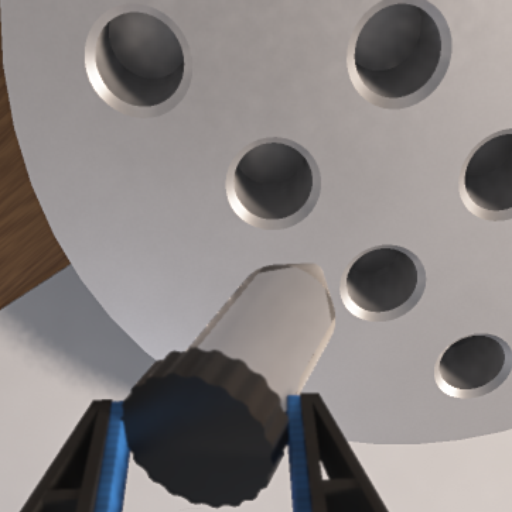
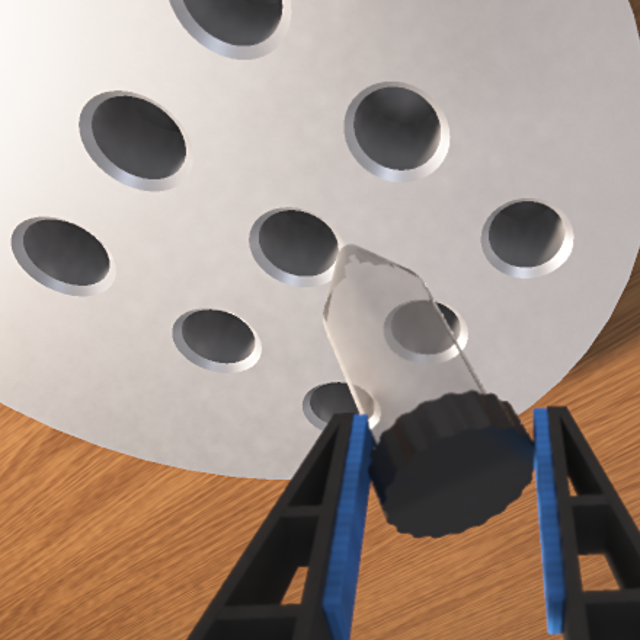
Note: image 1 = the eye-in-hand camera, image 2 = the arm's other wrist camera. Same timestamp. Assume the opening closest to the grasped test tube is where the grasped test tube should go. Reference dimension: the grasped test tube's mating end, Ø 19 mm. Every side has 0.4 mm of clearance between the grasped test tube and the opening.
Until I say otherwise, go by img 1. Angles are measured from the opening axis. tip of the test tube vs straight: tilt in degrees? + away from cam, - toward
+5°
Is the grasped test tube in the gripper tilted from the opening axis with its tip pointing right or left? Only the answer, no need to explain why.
Right
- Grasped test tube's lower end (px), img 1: [312, 273]
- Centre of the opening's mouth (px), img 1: [273, 185]
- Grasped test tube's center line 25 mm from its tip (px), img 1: [271, 333]
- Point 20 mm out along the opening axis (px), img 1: [277, 219]
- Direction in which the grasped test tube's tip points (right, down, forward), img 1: [0.31, -0.57, 0.76]
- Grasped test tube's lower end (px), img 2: [350, 255]
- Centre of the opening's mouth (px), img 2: [397, 134]
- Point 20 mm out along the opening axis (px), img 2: [391, 179]
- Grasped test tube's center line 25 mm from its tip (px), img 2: [391, 339]
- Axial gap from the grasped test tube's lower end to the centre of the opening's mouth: 47 mm
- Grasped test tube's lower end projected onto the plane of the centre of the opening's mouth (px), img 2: [371, 135]
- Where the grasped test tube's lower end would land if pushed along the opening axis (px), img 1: [296, 184]
